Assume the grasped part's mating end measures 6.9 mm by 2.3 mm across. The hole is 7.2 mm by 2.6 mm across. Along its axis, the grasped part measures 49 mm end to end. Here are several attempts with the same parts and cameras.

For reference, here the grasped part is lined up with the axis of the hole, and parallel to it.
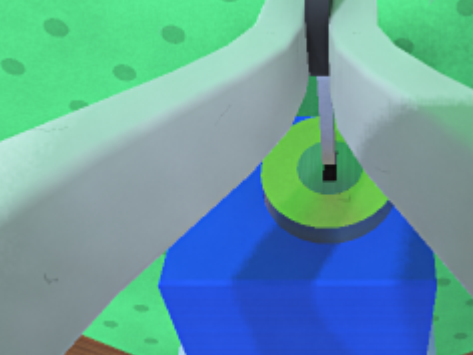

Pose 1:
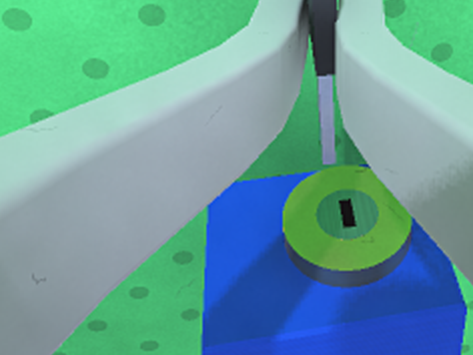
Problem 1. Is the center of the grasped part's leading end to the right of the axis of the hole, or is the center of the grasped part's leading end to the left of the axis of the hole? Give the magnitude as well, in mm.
left, 3.4 mm
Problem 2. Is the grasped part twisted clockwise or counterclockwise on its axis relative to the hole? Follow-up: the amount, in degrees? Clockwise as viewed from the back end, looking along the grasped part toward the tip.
clockwise, 1°
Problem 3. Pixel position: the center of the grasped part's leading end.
(328, 159)

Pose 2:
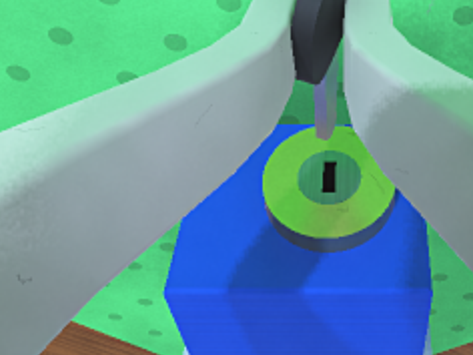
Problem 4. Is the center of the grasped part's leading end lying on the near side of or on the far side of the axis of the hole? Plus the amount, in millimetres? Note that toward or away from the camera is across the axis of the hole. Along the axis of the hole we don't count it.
far side, 6.3 mm
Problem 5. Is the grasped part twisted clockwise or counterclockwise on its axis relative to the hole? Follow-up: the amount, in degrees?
clockwise, 18°
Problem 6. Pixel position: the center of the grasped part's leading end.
(327, 131)

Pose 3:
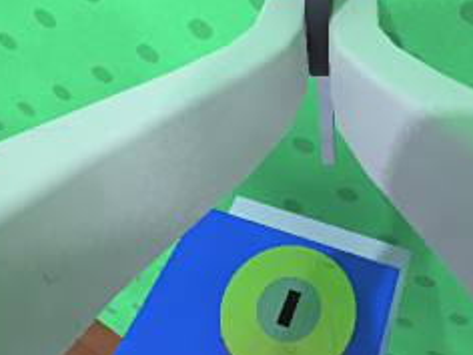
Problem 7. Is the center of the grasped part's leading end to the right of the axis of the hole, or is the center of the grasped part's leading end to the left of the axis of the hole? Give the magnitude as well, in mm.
right, 5.7 mm
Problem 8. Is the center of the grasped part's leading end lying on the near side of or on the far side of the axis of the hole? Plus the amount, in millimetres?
far side, 16.8 mm
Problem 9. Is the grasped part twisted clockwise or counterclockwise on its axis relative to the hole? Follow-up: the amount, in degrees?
counterclockwise, 16°
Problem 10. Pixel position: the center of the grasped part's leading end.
(329, 159)

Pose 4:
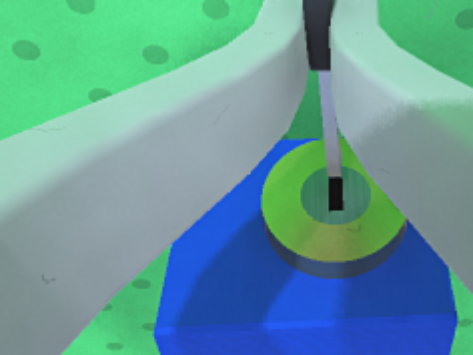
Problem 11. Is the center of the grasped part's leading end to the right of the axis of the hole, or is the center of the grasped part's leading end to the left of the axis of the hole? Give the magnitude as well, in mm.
0.0 mm
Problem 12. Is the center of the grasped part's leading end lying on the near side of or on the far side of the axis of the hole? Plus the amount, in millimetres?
far side, 4.3 mm
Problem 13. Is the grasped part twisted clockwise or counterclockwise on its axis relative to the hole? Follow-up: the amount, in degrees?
clockwise, 3°
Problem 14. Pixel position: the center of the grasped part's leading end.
(335, 173)

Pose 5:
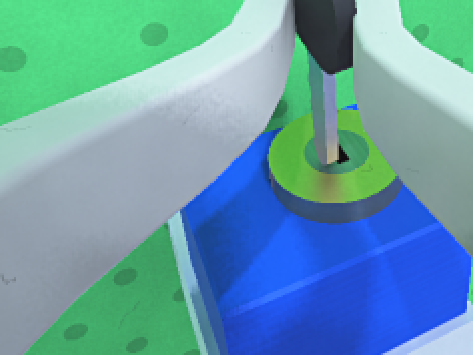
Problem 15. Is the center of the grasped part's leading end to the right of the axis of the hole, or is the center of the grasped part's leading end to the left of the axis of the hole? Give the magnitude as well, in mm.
left, 2.3 mm
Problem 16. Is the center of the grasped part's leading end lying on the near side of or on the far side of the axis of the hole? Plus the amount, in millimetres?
near side, 2.5 mm
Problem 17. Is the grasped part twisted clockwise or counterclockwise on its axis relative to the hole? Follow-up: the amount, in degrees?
counterclockwise, 2°
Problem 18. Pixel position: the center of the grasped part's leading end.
(325, 159)
